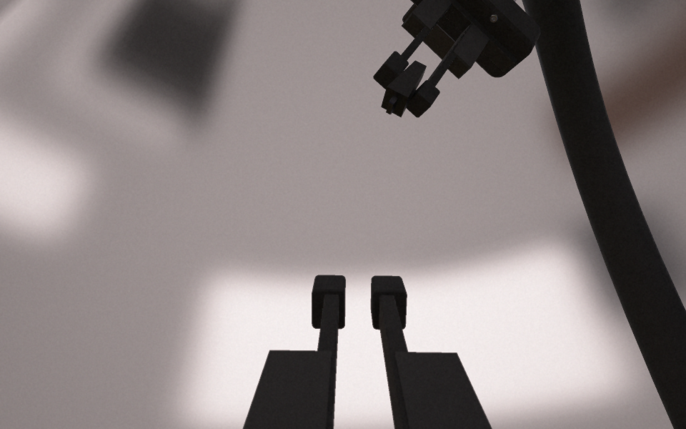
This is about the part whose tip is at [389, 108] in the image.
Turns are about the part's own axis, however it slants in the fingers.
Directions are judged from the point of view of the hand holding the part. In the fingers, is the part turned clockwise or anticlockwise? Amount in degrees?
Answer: Clockwise, 19°

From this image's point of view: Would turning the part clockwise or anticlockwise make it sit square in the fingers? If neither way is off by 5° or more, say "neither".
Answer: Clockwise
